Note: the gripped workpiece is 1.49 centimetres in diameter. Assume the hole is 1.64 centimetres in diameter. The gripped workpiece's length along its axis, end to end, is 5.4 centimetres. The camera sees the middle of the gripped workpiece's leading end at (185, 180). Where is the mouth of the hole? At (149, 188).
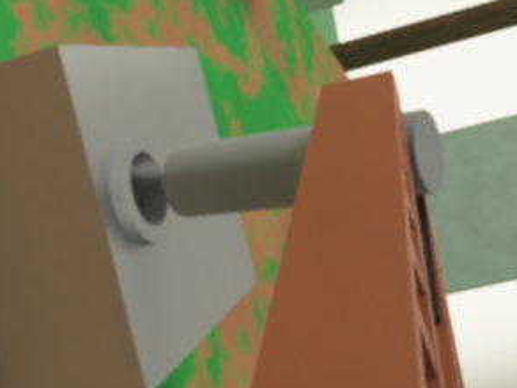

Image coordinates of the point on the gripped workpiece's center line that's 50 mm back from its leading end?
(410, 153)

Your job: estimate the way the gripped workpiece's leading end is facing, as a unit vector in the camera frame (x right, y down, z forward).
[-0.89, 0.16, 0.43]

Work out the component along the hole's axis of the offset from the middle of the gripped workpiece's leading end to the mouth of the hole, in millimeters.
10 mm

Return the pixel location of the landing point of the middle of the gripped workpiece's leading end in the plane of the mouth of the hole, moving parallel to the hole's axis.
(141, 192)

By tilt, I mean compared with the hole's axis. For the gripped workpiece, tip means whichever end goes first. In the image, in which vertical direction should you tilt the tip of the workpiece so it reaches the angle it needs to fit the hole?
Down

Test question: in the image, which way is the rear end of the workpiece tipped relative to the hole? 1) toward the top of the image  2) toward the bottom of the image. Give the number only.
2

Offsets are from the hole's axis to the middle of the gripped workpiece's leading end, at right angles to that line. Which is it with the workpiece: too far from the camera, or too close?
Too close to the camera, 4 mm.

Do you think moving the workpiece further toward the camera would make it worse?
Yes

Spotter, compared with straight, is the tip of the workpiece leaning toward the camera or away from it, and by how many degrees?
Away from the camera, 15°
